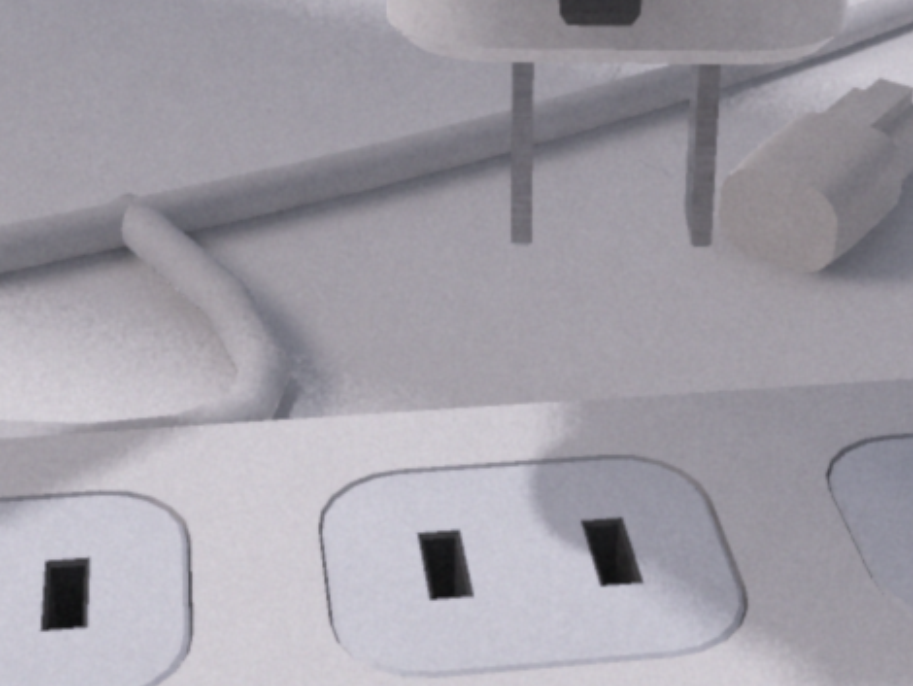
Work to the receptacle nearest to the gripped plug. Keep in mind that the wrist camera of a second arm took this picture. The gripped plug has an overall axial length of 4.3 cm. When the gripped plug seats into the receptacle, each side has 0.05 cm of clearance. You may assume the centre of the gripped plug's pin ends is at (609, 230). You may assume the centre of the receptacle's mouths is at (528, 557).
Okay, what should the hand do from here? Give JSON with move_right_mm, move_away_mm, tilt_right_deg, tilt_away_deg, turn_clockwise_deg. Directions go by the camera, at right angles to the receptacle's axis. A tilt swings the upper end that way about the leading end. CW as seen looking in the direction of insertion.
{"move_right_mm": -4.8, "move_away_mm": -7.3, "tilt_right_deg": 1, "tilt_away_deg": -6, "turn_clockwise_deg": -9}
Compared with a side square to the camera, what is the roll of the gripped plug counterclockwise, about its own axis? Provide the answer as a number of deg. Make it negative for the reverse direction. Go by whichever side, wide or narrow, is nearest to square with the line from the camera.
3
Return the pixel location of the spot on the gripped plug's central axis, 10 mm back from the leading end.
(613, 99)
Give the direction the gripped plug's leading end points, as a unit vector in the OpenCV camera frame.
[-0.01, 0.90, 0.43]
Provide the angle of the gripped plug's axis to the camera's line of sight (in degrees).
66°
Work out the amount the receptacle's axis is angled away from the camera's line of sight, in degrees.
52°
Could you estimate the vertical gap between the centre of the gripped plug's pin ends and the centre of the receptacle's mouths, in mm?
24.4 mm
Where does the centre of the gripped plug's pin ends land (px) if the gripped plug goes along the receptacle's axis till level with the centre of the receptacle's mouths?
(594, 502)
